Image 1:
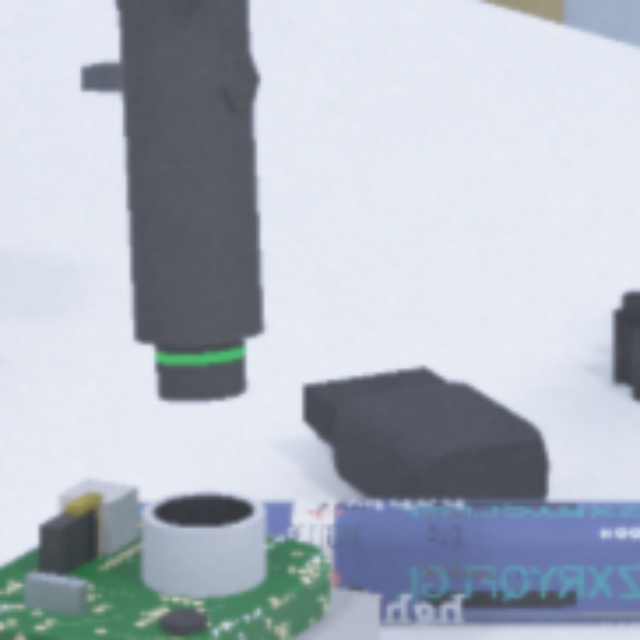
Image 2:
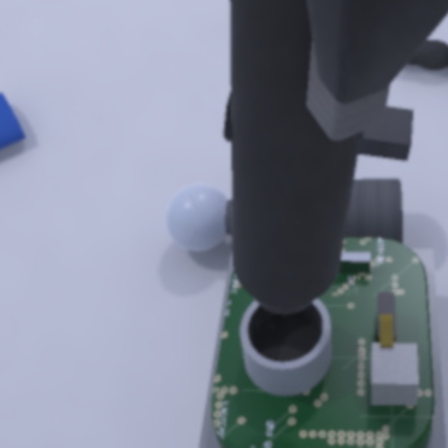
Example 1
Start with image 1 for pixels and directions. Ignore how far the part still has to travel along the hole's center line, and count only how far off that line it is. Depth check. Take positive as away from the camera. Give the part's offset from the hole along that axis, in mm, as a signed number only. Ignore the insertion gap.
+1.6
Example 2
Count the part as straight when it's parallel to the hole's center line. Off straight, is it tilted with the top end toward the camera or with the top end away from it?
Top away
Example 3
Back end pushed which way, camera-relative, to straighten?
Toward the camera.
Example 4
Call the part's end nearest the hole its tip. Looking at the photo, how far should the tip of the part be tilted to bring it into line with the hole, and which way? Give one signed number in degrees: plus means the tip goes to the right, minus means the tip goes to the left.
-2.5°
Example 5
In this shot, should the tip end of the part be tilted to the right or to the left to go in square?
It should be tilted to the left.
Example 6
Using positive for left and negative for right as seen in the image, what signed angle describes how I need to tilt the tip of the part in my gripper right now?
2.5°
